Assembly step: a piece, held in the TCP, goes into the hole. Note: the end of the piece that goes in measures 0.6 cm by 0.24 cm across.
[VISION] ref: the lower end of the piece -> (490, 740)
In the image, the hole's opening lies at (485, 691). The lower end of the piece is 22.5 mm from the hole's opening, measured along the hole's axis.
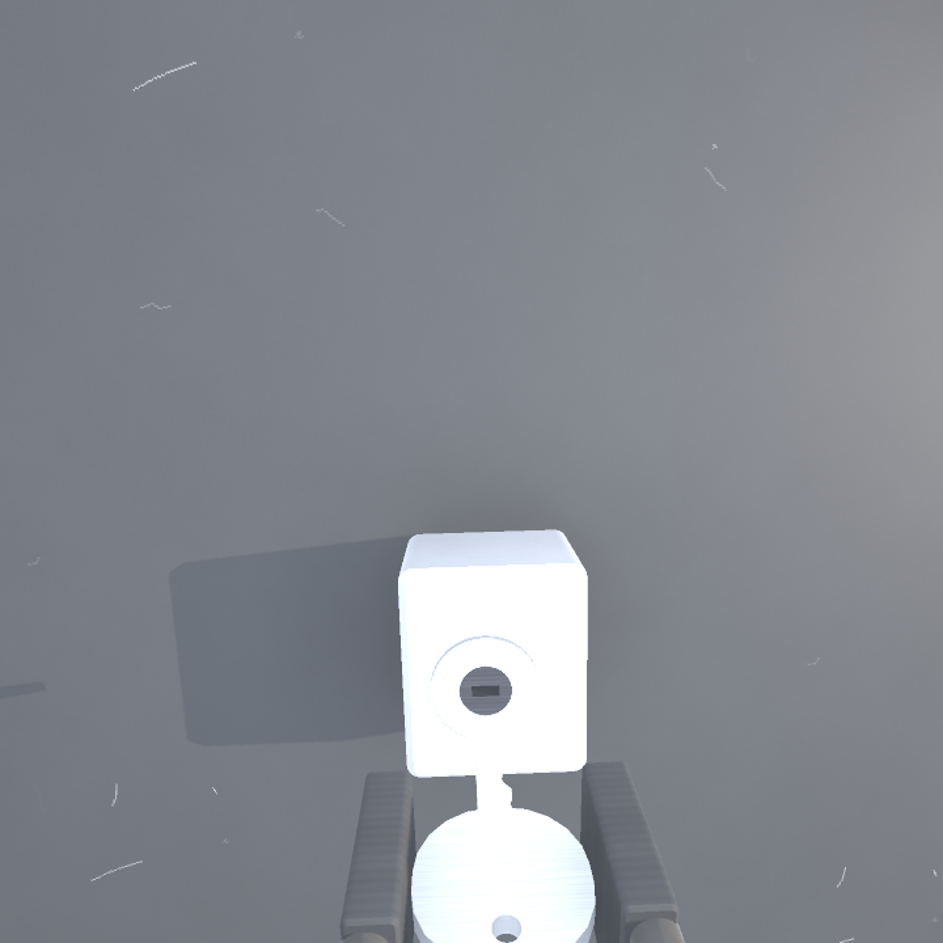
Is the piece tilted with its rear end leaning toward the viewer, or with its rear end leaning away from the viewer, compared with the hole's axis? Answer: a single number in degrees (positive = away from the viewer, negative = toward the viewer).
6
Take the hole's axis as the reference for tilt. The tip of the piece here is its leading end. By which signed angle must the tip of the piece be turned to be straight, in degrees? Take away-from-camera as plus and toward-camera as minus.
+6°
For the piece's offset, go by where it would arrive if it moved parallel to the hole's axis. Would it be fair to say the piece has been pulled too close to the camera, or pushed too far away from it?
pulled
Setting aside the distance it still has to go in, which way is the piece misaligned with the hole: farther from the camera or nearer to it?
Nearer
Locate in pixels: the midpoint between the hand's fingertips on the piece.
(497, 819)
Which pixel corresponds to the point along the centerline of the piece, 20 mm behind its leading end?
(496, 821)
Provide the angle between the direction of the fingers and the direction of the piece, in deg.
0
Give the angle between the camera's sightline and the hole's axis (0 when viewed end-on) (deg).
28
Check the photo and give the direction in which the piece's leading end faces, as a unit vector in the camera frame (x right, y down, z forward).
[-0.03, -0.27, 0.96]
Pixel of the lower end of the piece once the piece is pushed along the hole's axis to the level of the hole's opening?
(485, 683)
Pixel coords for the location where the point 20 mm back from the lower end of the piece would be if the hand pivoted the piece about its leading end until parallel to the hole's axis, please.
(495, 810)
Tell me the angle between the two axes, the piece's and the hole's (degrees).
6
